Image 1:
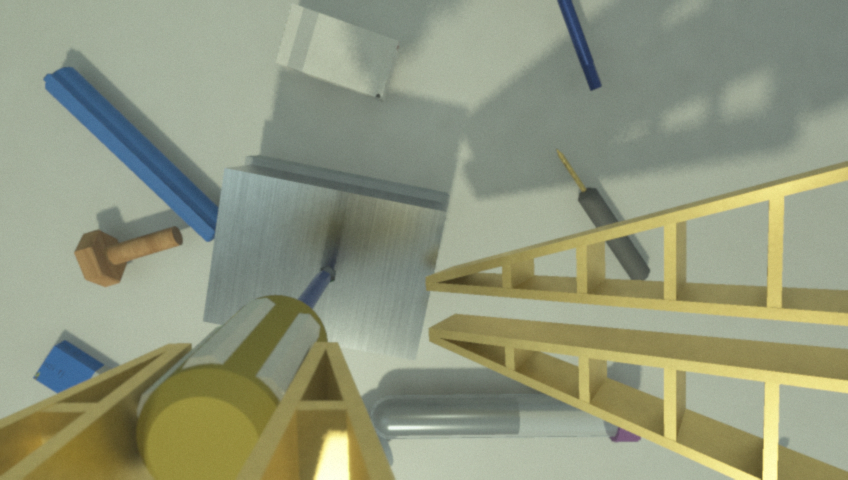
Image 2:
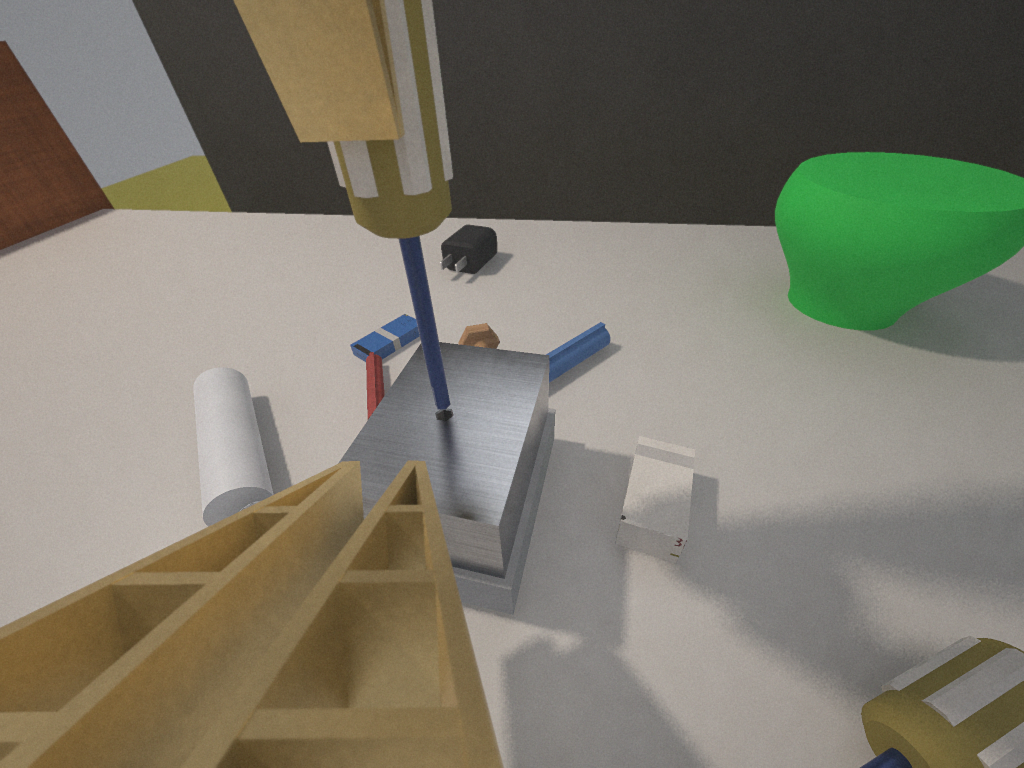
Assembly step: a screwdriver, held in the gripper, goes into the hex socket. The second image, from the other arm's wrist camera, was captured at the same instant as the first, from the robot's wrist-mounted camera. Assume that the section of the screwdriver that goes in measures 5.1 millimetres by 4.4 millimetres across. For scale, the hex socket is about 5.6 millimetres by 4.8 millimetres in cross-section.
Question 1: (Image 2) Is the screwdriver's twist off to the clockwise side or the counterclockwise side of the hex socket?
counterclockwise

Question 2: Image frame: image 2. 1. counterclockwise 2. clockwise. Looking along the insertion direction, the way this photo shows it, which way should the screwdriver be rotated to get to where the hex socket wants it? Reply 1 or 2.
2

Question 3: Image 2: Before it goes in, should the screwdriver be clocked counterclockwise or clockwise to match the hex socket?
clockwise
